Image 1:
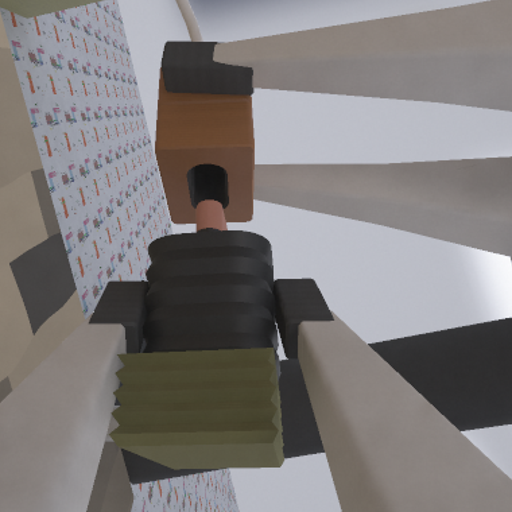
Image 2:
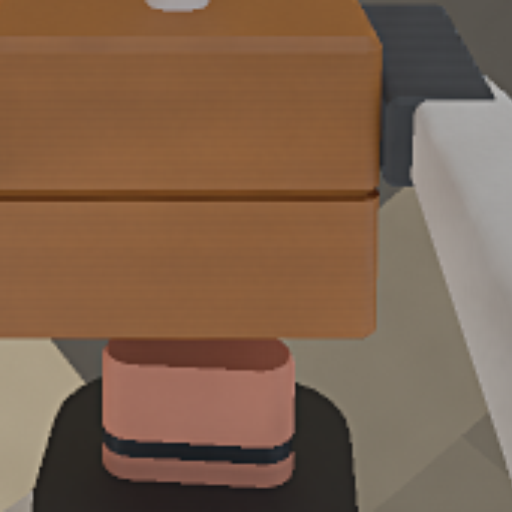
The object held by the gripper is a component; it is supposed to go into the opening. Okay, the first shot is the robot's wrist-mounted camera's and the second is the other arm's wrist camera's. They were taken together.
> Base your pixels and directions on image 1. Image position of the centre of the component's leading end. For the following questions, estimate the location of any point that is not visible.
(213, 218)
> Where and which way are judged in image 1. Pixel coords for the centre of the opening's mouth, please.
(208, 189)
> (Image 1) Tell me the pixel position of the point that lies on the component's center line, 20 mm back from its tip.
(213, 307)
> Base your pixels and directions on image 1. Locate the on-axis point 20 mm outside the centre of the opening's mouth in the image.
(209, 273)
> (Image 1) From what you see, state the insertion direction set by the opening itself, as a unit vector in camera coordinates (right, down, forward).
[-0.01, -0.85, 0.53]
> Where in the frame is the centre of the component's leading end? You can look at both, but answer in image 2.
(197, 349)
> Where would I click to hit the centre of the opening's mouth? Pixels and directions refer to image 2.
(177, 273)
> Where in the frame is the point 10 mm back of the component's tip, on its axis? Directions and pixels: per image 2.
(197, 456)
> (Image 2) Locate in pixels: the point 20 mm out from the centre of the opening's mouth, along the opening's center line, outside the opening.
(177, 489)
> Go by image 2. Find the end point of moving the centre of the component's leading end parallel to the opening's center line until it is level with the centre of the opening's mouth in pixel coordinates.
(197, 278)
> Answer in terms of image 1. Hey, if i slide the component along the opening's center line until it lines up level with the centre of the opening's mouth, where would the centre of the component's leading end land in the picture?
(212, 193)
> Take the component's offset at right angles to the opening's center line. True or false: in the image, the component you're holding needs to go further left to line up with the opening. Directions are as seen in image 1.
True
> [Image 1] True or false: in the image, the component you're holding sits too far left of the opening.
False
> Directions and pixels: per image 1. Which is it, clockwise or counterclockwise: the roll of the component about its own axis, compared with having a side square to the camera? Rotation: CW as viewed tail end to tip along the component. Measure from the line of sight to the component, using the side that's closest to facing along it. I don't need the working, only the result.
Counterclockwise
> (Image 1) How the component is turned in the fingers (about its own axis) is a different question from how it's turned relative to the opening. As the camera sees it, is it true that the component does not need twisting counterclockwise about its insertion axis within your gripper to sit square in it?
Yes
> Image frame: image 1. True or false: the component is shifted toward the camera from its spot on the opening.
False
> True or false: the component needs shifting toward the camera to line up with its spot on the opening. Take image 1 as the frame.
True
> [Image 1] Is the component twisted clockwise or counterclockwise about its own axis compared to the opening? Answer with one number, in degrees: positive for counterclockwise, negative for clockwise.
5
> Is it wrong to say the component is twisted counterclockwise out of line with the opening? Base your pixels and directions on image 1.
No
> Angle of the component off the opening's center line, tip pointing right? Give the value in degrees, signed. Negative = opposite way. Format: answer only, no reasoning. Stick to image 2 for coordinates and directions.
0
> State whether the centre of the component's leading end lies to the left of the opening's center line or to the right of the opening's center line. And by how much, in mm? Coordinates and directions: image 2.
2 mm right
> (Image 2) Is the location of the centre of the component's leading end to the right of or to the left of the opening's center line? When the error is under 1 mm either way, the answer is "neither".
Right
